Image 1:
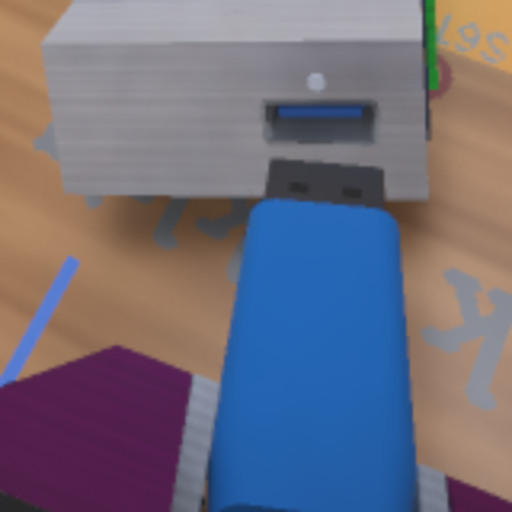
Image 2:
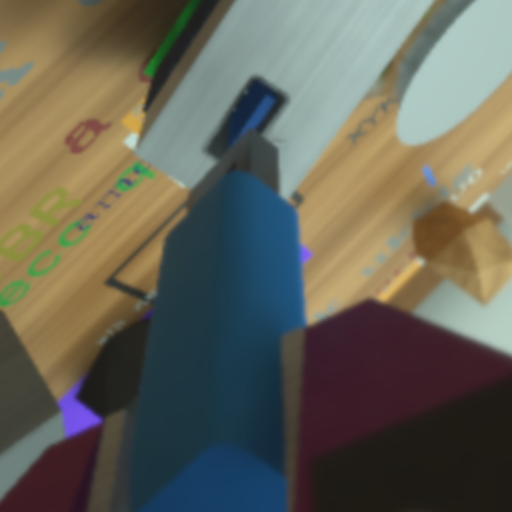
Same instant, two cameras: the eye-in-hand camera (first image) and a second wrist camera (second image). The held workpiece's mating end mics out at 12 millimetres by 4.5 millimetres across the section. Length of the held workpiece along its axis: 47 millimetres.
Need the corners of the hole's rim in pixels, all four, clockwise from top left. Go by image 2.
[255, 77], [287, 97], [236, 170], [204, 151]
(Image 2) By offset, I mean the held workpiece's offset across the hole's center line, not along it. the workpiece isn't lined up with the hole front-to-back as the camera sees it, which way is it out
back, away from the camera
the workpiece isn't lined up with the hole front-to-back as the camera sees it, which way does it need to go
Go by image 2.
forward, toward the camera
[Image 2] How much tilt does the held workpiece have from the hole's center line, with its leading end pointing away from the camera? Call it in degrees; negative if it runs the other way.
-4
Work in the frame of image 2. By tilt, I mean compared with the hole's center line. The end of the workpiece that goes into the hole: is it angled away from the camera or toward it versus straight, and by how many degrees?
Toward the camera, 4°
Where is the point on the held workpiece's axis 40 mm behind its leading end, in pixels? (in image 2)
[220, 443]
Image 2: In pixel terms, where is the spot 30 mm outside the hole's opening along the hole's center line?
[240, 253]
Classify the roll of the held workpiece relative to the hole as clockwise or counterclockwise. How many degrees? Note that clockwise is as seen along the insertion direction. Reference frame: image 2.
clockwise, 7°
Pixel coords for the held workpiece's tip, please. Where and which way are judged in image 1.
[325, 180]
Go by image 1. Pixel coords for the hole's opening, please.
[319, 122]
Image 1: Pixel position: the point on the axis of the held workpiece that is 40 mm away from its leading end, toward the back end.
[310, 484]
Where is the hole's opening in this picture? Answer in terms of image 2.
[245, 124]
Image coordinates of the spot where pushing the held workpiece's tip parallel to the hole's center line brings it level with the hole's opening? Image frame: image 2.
[235, 130]
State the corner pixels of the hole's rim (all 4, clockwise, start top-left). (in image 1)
[264, 103], [373, 103], [375, 141], [268, 141]
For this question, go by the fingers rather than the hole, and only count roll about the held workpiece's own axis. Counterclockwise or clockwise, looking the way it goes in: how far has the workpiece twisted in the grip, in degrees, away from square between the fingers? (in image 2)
counterclockwise, 18 degrees
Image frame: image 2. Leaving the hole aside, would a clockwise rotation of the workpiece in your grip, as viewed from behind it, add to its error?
No
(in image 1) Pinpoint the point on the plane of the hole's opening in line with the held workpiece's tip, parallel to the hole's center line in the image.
[332, 127]
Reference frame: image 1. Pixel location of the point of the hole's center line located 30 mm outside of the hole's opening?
[292, 292]
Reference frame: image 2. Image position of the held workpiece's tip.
[233, 170]
